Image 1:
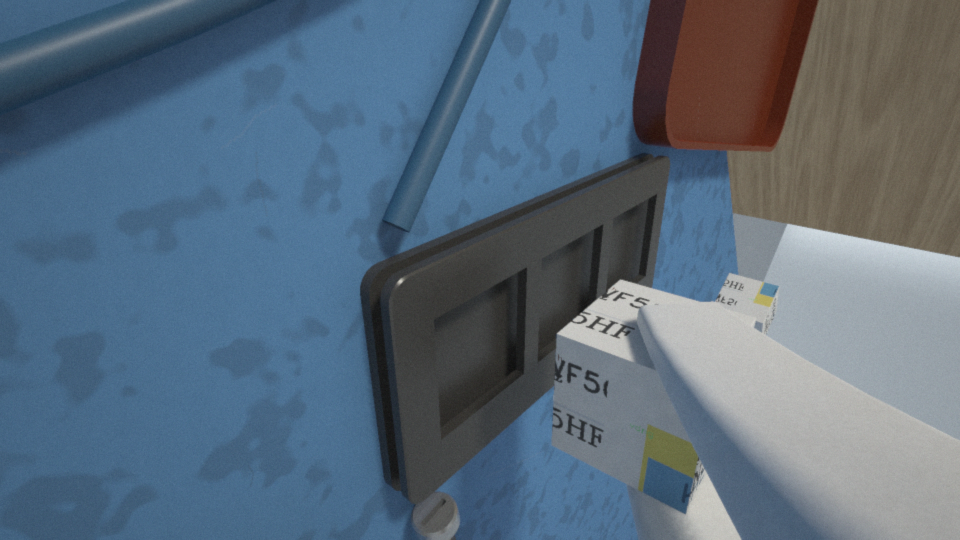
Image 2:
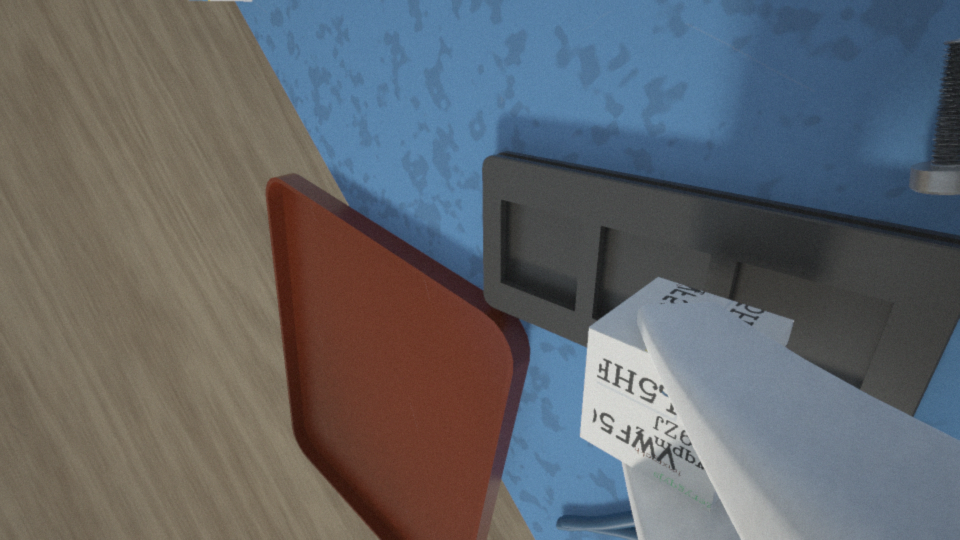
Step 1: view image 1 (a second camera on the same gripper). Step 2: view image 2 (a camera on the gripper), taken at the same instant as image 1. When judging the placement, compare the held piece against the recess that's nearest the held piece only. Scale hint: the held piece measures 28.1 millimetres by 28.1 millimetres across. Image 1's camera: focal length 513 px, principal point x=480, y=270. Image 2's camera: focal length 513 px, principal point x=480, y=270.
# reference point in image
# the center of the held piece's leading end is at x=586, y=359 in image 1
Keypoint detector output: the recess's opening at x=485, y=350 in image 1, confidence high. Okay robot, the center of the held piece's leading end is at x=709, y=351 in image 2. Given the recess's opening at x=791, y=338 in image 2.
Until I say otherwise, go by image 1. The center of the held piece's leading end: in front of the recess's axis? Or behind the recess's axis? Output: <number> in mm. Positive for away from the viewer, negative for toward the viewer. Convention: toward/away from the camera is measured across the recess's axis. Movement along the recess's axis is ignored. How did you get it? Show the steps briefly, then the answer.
Image 1: leading end at x=586, y=359, recess at x=485, y=350
Image 2: leading end at x=709, y=351, recess at x=791, y=338
Let g be the gap along the axis, d the offset away from image 1's camera, and s the offset downward in image 1
s ≈ -7.4 mm
In image 1 it looks 21.0 mm out along the axis: 0.85 g + 0.53 d + 0.02 s = 21.0
In image 2 it looks -12.2 mm across the axis (right is positive): -0.87 d + 0.49 s = -12.2
Solving: g = 18.7 mm, d = 9.9 mm
So: 9.9

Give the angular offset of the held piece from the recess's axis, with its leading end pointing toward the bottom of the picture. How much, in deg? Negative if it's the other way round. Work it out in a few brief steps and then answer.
Leading end at x=586, y=359
10 mm back along its center line: x=629, y=376
If it were straight, that would be at x=628, y=377
The difference has a component of 1.4 px toward the top of the picture
At about 4.78 px/mm, that's 1.4 / 4.78 = 0.3 mm
Its tail end leans asin(0.3 / 10) = 2° that way, so its leading end points toward the bottom of the picture
So: 2

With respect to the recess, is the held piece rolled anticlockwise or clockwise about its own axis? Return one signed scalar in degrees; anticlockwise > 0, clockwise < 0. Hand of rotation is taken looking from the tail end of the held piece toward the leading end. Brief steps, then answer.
Across its leading end, its midline runs from x=582, y=409 to x=590, y=303
Matched to the recess, that would run from x=582, y=409 to x=591, y=303
So it's rolled about 0°
So: 0
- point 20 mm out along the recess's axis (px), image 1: x=561, y=386
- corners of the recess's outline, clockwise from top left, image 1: x=433, y=319, x=527, y=266, x=524, y=373, x=441, y=440
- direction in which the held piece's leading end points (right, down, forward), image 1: [-0.78, -0.25, 0.57]
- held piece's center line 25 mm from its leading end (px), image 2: x=656, y=407
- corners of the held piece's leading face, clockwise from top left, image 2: x=658, y=276, x=794, y=320, x=762, y=429, x=644, y=375
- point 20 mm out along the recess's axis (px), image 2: x=766, y=379
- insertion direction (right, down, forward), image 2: [0.67, -0.34, 0.67]
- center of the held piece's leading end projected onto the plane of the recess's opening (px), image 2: x=737, y=317
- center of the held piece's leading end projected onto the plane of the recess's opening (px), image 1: x=518, y=330
